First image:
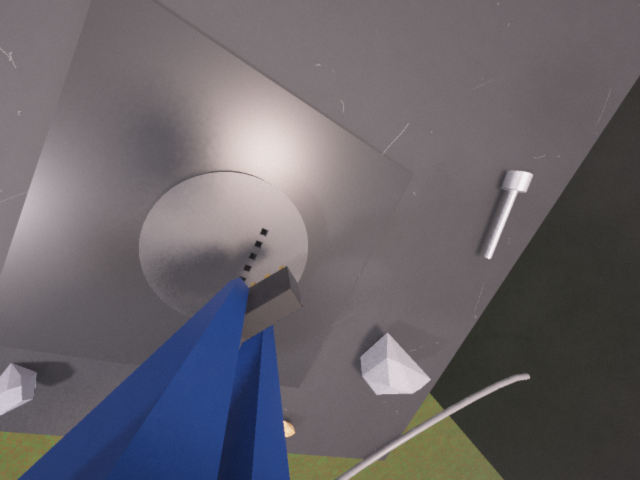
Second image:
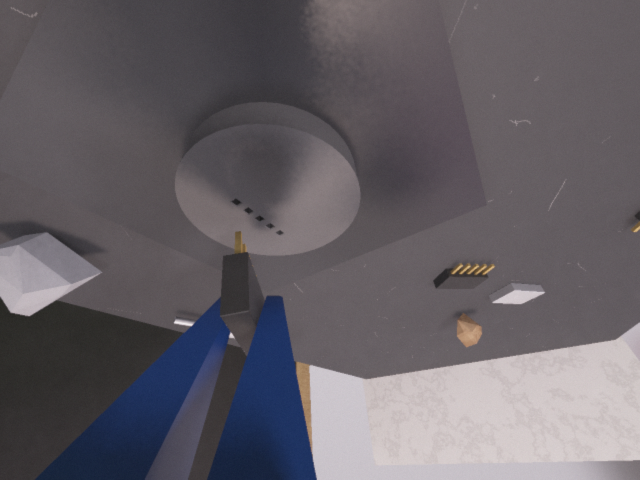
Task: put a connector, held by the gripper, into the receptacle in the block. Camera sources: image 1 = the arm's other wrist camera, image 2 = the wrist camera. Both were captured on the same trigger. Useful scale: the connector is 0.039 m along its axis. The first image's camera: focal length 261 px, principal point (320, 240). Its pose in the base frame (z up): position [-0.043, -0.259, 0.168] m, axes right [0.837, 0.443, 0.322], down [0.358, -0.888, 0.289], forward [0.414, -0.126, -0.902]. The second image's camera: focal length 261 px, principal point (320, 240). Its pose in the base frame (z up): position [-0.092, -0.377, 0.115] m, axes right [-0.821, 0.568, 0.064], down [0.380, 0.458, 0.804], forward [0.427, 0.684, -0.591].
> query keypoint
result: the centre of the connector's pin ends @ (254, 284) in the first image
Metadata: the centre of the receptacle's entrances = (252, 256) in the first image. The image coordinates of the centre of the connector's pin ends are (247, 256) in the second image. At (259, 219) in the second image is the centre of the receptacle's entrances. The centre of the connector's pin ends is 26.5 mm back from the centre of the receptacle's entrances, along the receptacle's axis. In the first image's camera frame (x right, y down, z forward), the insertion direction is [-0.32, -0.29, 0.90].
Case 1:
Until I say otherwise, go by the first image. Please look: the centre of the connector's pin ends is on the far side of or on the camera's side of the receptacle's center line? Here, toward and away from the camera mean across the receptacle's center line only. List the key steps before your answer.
The first image: leading end at (254, 284), receptacle at (252, 256)
The second image: leading end at (247, 256), receptacle at (259, 219)
Let g be the gap along the axis, d the offset away from the first image's camera, and s the offset to the right in the first image
s ≈ -2.7 mm
In the first image it looks 13.5 mm out along the axis: 0.36 g + 0.93 d + 0.02 s = 13.5
In the second image it looks 18.0 mm out along the axis: 0.76 g - 0.07 d + 0.65 s = 18.0
Solving: g = 26.4 mm, d = 4.4 mm
So: far side

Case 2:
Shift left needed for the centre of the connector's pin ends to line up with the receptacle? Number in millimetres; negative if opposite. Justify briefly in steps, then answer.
Leading end at (254, 284), receptacle at (252, 256)
Gap along the axis ≈ 26.5 mm
Pushed straight in, it lands at (249, 264)
Its miss has a component of 4.8 px left
Scale that way ≈ 1.76 px/mm
Offset = 4.8 / 1.76 = 2.7 mm
So: -2.7

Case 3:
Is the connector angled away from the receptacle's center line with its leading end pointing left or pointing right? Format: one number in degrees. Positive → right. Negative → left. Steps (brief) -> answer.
Leading end at (254, 284)
30 mm back along its center line: (249, 314)
If it were straight, that would be at (261, 317)
The difference has a component of 10.8 px left
At about 2.68 px/mm, that's 10.8 / 2.68 = 4.0 mm
Its back end leans asin(4.0 / 30) = 8° that way, so its leading end points right
So: 8

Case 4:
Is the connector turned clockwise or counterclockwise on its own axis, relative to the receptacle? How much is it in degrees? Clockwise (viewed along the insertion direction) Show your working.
Across its leading end, its midline runs from (223, 302) to (284, 266)
Matched to the receptacle, that would run from (240, 313) to (268, 253)
So it's rolled about 35° clockwise
So: 35 degrees clockwise
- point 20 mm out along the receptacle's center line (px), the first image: (256, 270)
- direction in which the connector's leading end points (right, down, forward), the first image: [-0.18, -0.22, 0.96]
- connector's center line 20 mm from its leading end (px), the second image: (248, 294)
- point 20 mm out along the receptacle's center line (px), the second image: (256, 249)
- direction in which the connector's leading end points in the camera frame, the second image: [-0.20, -0.73, 0.65]
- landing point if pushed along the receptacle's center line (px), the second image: (252, 214)

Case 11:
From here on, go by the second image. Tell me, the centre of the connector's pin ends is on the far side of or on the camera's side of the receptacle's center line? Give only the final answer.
camera's side

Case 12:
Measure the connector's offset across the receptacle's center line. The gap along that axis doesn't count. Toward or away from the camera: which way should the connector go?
Away from the camera

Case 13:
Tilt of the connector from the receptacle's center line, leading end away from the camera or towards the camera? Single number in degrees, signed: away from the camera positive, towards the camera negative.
7

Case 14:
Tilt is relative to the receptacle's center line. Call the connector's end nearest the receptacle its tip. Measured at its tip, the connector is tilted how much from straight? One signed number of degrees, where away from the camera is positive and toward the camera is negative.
+7°
